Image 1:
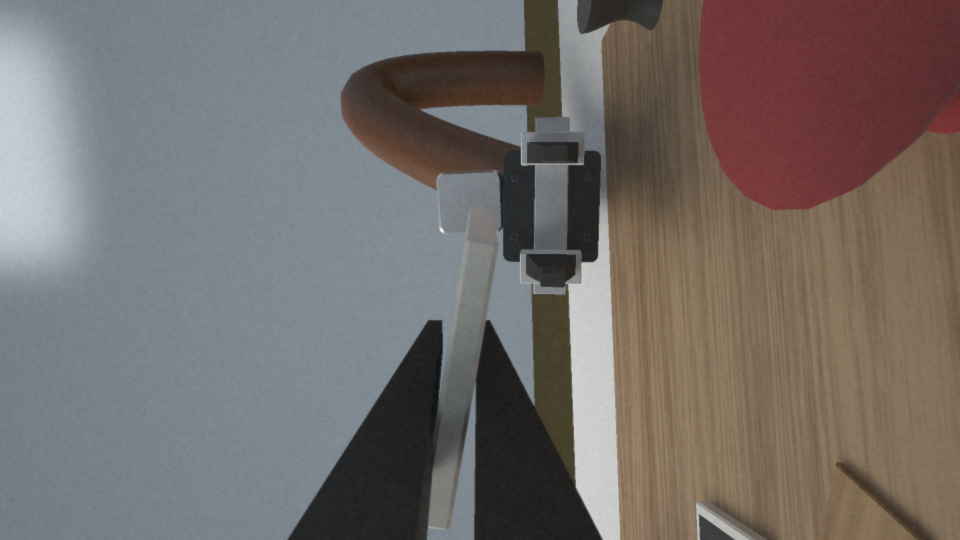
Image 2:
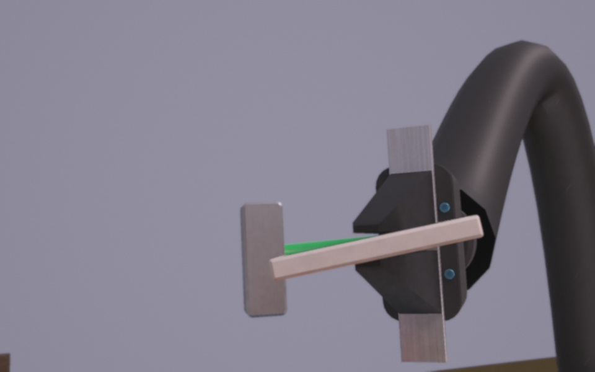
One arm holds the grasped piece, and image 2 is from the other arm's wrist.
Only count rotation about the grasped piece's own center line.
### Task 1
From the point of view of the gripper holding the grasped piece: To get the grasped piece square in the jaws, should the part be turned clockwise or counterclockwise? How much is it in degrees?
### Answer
9° counterclockwise

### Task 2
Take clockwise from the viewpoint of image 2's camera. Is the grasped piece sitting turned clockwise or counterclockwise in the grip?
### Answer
counterclockwise
